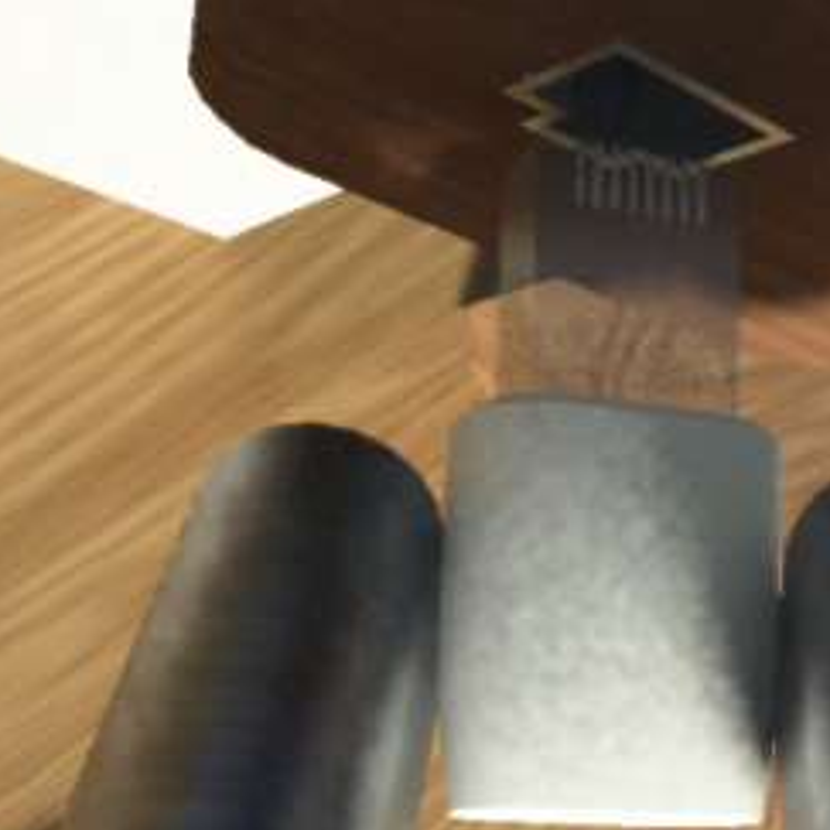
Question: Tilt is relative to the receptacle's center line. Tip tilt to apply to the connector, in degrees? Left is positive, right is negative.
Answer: -2°
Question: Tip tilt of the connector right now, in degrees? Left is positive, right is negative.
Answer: +2°
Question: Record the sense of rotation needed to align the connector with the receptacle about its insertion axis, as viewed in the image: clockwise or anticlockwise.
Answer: clockwise
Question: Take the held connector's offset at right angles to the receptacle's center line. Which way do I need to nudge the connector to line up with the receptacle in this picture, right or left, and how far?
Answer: Right, 2 mm
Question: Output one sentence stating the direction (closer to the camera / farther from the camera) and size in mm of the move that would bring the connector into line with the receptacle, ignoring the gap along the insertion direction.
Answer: Move it 3 mm closer to the camera.
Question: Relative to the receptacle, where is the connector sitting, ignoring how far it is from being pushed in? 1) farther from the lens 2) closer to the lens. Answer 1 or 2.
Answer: 1
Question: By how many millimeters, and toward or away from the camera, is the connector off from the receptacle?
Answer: 3 mm away from the camera.
